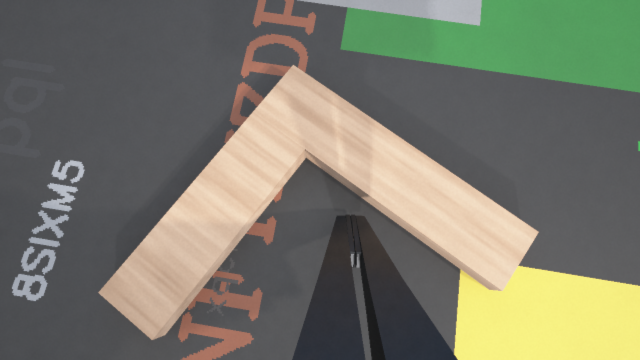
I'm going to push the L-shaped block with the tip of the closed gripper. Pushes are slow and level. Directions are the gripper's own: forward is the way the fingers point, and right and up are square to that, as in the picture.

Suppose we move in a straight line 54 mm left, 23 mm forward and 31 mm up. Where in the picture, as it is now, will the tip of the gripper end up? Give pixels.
[209, 118]

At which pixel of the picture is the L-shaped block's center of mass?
[312, 192]

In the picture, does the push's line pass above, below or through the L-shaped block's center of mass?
Through it

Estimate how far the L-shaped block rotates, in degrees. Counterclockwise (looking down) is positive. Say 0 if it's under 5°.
0

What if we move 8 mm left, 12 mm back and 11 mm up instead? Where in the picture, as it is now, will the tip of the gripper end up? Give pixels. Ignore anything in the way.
[329, 209]

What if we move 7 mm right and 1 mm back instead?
[368, 222]
